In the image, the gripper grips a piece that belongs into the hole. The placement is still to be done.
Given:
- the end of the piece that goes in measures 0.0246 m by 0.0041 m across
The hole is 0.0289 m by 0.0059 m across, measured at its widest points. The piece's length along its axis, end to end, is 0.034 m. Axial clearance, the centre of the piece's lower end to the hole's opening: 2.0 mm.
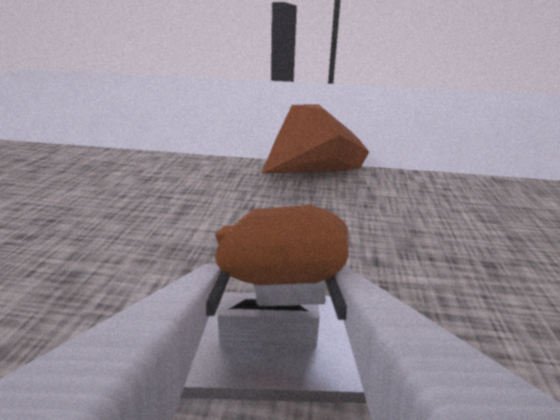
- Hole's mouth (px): [269, 304]
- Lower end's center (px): [292, 302]
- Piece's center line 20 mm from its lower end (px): [284, 250]
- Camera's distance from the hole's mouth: 14.1 cm
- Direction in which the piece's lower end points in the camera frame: [0.13, 0.95, 0.28]
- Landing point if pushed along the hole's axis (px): [291, 306]
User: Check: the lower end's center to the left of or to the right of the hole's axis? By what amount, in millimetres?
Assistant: 8.2 mm right
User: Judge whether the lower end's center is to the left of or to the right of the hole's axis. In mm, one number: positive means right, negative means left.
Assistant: 8.2
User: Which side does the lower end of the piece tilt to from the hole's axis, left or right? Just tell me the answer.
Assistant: Right
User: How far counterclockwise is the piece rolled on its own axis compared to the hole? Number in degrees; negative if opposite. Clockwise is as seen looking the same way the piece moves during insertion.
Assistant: -9
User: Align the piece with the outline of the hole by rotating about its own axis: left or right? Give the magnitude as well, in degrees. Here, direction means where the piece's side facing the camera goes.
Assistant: 9° right
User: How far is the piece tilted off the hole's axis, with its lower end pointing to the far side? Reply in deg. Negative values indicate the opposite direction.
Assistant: -10
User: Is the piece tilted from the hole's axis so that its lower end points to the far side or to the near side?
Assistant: Near side
